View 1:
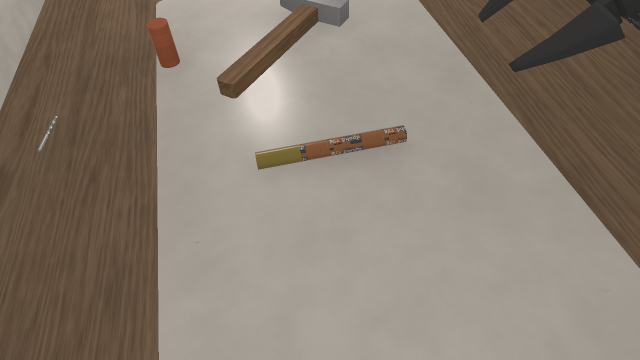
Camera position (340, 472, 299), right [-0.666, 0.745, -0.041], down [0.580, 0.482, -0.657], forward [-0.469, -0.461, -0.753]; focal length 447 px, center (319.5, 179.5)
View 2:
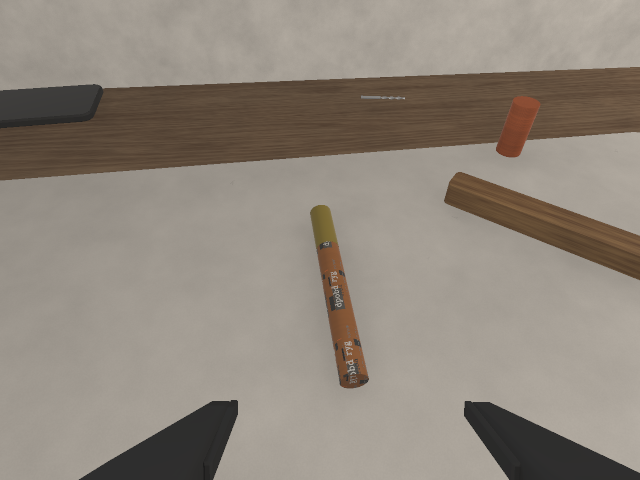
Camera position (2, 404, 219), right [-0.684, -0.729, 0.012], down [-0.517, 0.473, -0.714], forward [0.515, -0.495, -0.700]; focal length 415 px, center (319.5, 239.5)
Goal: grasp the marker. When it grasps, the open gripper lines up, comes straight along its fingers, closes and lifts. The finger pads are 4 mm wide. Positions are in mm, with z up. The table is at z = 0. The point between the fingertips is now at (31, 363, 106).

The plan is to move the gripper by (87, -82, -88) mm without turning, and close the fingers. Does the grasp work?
No
